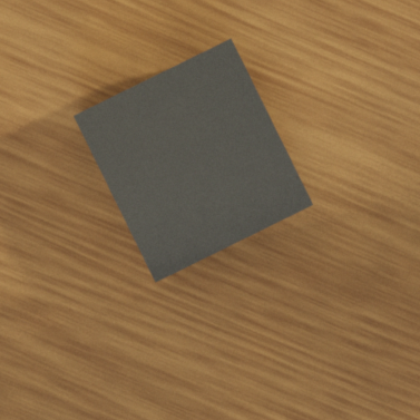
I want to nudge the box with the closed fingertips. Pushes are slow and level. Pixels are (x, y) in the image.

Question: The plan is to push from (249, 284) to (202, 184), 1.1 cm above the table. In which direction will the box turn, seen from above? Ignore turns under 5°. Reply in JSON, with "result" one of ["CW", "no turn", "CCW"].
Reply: {"result": "no turn"}
